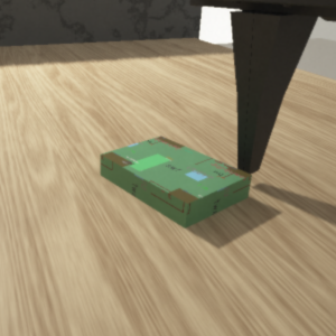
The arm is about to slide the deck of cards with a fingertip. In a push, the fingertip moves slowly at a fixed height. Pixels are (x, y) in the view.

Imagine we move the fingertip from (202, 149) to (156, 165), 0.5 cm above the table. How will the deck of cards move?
It slides, and turns counterclockwise by about 25° (seen from above).

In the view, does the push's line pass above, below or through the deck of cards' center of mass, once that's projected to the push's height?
Above it
